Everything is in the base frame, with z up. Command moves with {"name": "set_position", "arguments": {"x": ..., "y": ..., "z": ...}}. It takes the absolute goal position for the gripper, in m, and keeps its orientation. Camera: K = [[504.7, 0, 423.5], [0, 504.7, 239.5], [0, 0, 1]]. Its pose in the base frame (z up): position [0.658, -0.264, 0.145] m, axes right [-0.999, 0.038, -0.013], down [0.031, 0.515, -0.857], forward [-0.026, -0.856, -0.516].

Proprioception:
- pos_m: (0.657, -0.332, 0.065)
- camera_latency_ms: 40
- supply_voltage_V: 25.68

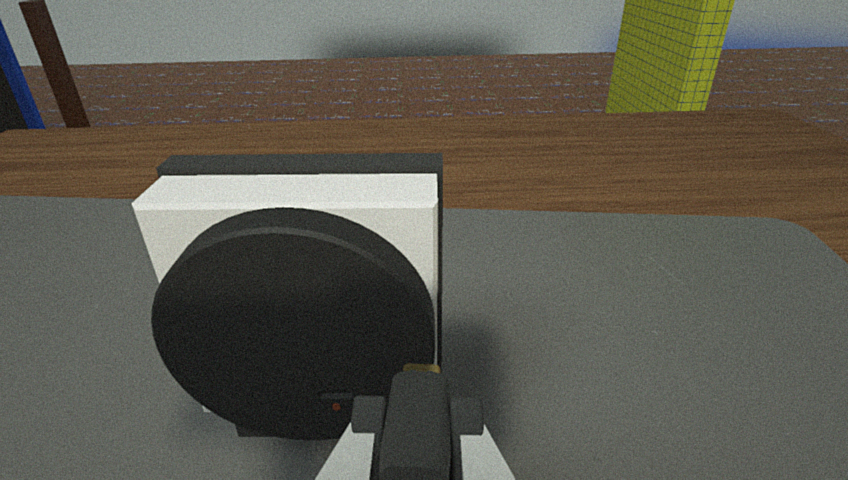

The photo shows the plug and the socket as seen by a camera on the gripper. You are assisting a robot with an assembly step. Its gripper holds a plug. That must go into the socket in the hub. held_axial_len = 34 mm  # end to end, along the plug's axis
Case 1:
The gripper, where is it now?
(0.657, -0.332, 0.065)

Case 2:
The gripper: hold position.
{"name": "set_position", "arguments": {"x": 0.657, "y": -0.332, "z": 0.065}}

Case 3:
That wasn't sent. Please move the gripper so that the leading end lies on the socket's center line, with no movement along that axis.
{"name": "set_position", "arguments": {"x": 0.678, "y": -0.333, "z": 0.052}}
